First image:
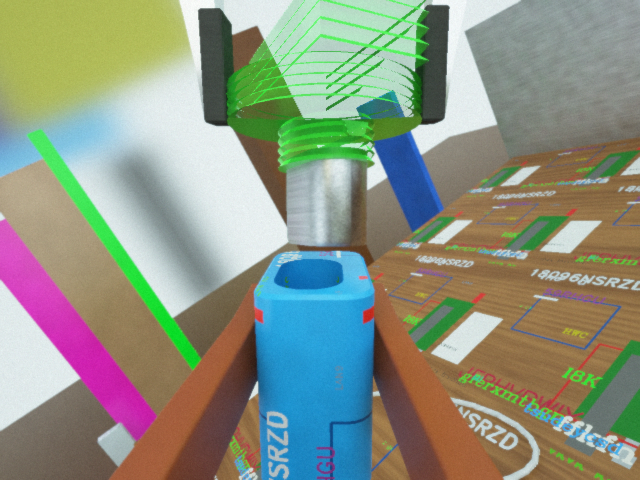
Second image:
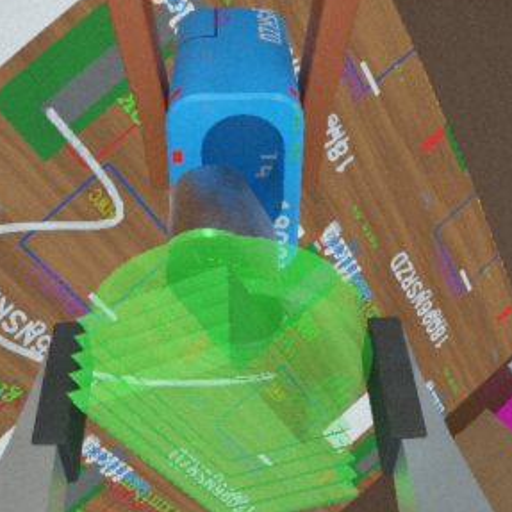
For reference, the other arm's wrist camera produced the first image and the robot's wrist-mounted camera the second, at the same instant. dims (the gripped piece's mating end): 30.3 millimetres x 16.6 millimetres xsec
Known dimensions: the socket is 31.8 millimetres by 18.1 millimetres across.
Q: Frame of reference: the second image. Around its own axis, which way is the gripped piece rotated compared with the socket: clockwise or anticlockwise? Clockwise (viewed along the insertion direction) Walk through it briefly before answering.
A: Across its tip, its midline runs from (192, 225) to (257, 200)
Matched to the socket, that would run from (188, 213) to (261, 212)
So it's rolled about 26° anticlockwise
So: anticlockwise
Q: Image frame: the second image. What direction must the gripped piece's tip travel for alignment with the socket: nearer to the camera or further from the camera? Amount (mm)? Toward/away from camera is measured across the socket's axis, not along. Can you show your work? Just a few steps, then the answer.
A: The second image: tip at (224, 212), socket at (243, 177)
The first image: tip at (325, 243), socket at (310, 272)
Let g be the gap along the axis, d the offset away from the second image's camera, and s the offset to the right in the second image
s ≈ -4.2 mm
In the second image it looks 7.4 mm out along the axis: 0.55 g + 0.84 d + 0.02 s = 7.4
In the first image it looks 7.9 mm out along the axis: 0.97 g + 0.26 d + 0.01 s = 7.9
Solving: g = 7.0 mm, d = 4.3 mm
So: 4.3 mm nearer
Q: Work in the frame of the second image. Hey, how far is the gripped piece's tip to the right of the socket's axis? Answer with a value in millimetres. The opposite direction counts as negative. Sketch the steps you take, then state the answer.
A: Tip at (224, 212), socket at (243, 177)
Gap along the axis ≈ 7.0 mm
Pushed straight in, it lands at (224, 194)
Its miss has a component of 19.1 px to the left
Scale that way ≈ 4.53 px/mm
Offset = 19.1 / 4.53 = 4.2 mm
So: -4.2
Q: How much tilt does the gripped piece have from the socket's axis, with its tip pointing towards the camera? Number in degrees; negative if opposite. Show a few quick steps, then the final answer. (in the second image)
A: If it were straight, the gripped piece would be seen about 36° from end-on
It's seen about 44° from end-on
Its tail end leans 44 - 36 = 8° further from the camera, so its tip points nearer to the camera
So: 8
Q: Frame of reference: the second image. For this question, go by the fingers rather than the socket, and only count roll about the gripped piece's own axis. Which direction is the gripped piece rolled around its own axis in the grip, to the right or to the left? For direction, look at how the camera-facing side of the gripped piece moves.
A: left
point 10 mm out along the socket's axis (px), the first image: (309, 236)
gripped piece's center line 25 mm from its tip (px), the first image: (324, 154)
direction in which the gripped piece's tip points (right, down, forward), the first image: [0.01, 1.00, 0.04]
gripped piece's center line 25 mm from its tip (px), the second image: (226, 302)
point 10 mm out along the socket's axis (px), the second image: (244, 203)
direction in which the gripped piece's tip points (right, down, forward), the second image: [-0.03, -0.78, 0.63]
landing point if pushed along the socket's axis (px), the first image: (325, 267)
